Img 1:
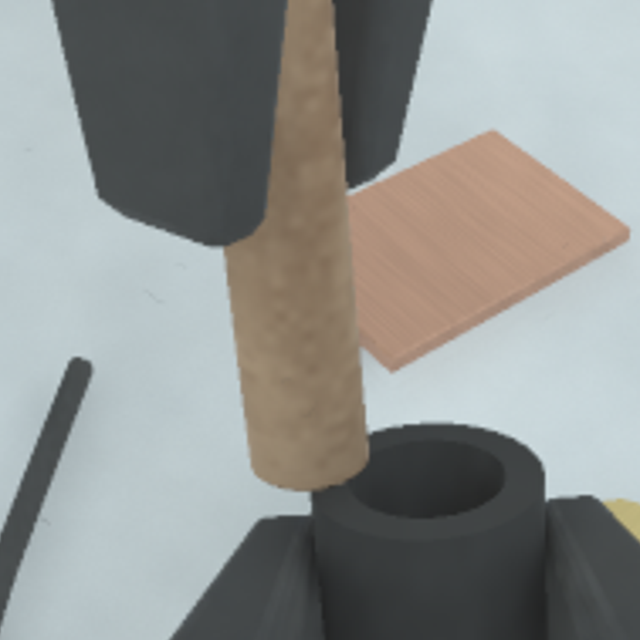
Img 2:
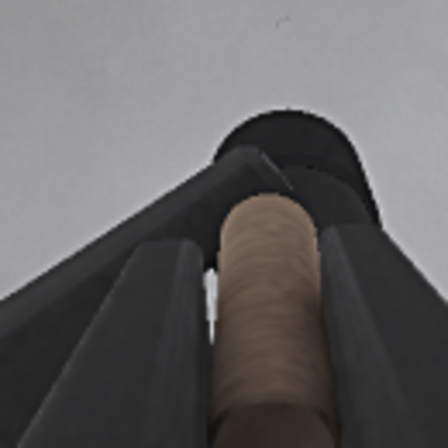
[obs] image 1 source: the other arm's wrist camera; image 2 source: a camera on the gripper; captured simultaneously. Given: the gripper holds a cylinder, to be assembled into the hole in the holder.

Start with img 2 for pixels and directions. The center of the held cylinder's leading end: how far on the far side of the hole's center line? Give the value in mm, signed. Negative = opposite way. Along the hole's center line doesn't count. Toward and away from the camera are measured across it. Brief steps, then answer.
Img 2: tip at (268, 238), hole at (308, 317)
Img 1: tip at (310, 463), hole at (427, 477)
Let g be the gap along the axis, d the offset away from img 2's camera, and s the offset to the right in img 2
s ≈ -3.3 mm
In img 2 it looks -9.8 mm out along the axis: 0.37 g + 0.93 d + 0.02 s = -9.8
In img 1 it looks 1.8 mm out along the axis: 0.87 g - 0.27 d + 0.42 s = 1.8
Solving: g = 0.4 mm, d = -10.6 mm
Final answer: -10.6
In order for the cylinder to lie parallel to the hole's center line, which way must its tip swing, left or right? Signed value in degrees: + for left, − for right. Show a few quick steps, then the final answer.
Tip at (268, 238)
50 mm back along its center line: (272, 430)
If it were straight, that would be at (289, 427)
The difference has a component of 16.6 px left
At about 12.1 px/mm, that's 16.6 / 12.1 = 1.4 mm
Its tail end leans asin(1.4 / 50) = 2° that way, so its tip points right
Final answer: 2
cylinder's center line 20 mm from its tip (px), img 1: (289, 264)
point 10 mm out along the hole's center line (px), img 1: (422, 378)
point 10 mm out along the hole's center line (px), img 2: (313, 350)
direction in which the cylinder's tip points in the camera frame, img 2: [-0.02, -0.16, 0.99]
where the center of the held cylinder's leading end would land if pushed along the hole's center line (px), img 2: (268, 237)
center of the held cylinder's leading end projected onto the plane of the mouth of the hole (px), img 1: (310, 466)
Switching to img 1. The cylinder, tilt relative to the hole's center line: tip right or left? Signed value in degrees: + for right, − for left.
1
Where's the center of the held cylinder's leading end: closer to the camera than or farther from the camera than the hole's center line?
farther
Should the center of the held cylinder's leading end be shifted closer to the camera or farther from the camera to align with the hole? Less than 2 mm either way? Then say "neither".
closer
